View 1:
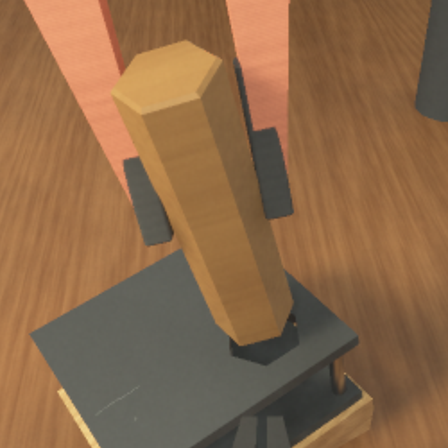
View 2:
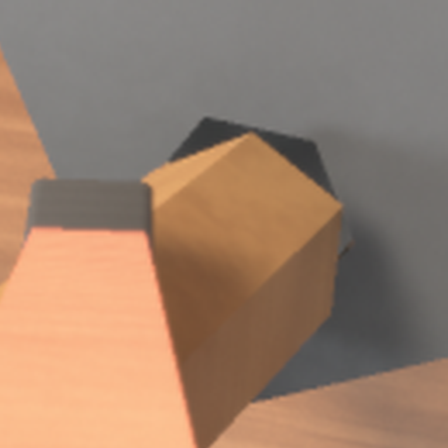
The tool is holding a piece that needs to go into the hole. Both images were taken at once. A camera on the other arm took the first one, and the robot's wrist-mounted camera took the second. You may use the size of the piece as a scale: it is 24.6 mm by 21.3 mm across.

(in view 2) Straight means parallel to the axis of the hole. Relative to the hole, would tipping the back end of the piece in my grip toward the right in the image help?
Yes

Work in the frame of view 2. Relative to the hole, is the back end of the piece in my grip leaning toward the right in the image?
No

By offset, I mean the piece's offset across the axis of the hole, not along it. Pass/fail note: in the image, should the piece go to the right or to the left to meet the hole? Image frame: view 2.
To the left

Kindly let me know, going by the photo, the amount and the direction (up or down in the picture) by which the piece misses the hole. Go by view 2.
Up, 1 mm

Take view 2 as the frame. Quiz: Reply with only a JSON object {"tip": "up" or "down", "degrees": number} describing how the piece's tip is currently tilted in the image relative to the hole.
{"tip": "down", "degrees": 4}
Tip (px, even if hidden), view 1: (255, 315)
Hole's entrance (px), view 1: (263, 334)
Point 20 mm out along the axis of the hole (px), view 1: (253, 291)
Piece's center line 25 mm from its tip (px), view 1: (235, 262)
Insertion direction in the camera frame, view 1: [0.14, 0.65, 0.75]
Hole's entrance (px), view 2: (245, 217)
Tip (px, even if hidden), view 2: (245, 238)
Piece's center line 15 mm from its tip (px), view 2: (195, 283)
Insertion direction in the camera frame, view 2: [0.36, -0.44, 0.82]
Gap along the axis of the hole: 7 mm
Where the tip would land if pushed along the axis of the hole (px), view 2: (263, 212)
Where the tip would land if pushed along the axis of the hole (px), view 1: (259, 330)
